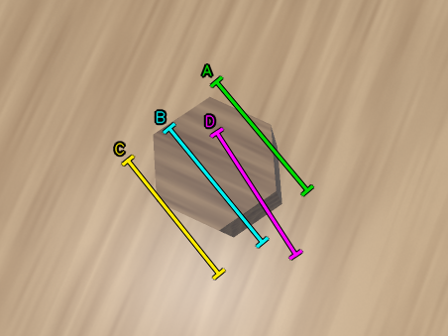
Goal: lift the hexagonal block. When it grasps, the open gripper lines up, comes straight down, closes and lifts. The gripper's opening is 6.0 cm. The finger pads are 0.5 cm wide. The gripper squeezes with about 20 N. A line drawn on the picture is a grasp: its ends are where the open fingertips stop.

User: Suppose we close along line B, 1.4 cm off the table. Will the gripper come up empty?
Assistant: No.
